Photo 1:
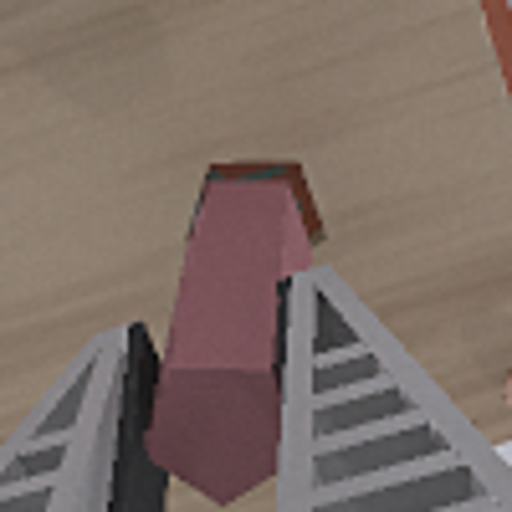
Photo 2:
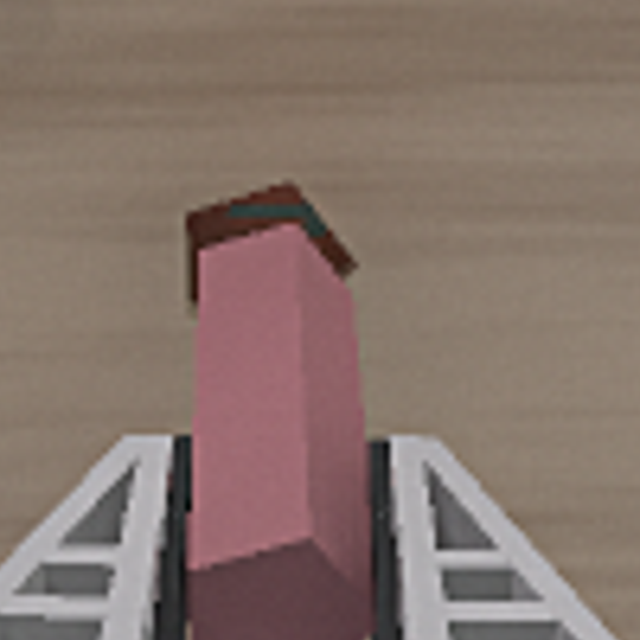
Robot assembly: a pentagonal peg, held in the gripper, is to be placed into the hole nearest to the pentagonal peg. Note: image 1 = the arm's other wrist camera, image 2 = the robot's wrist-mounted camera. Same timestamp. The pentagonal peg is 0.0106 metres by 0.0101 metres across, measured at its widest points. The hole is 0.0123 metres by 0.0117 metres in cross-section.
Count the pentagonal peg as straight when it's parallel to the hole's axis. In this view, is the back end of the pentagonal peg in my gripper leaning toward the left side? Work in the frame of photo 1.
Yes
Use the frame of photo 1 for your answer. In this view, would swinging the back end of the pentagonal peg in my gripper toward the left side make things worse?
Yes
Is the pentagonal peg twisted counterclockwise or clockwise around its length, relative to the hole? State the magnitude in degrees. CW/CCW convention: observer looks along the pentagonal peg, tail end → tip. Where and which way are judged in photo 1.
1° clockwise
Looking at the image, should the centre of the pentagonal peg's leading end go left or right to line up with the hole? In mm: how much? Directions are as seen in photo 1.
0.6 mm right
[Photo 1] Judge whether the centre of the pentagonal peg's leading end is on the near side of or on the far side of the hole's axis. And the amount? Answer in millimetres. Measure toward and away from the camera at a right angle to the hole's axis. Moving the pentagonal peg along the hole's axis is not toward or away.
0.3 mm to the near side
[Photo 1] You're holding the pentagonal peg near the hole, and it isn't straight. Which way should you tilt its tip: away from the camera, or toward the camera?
toward
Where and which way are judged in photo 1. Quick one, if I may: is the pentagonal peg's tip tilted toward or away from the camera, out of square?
Away
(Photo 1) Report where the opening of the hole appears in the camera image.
(255, 218)
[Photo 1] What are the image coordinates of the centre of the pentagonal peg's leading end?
(249, 232)
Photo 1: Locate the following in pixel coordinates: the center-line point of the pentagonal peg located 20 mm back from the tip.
(236, 327)
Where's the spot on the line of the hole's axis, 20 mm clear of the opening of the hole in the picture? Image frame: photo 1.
(256, 325)
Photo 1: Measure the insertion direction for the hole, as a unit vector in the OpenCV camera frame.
[0.00, -0.45, 0.89]
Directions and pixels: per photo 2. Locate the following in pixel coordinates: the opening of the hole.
(262, 265)
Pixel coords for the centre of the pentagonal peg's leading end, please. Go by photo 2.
(268, 294)
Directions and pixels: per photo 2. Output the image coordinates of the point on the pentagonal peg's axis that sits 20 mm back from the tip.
(272, 451)
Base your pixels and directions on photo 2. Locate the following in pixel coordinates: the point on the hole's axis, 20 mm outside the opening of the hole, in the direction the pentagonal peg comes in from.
(257, 392)
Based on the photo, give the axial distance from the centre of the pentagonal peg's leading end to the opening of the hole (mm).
3.7
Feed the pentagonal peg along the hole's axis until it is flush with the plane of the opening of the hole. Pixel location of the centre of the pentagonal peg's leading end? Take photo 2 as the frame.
(269, 272)
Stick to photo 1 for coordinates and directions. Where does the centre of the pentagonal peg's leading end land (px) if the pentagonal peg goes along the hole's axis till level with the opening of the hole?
(249, 214)
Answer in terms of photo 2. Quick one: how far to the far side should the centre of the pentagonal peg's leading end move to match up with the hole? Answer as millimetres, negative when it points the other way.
-0.5
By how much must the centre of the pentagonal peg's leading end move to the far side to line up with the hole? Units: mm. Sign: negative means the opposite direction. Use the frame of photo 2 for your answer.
-0.5
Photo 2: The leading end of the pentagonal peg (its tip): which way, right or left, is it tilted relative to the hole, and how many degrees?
Left, 2°
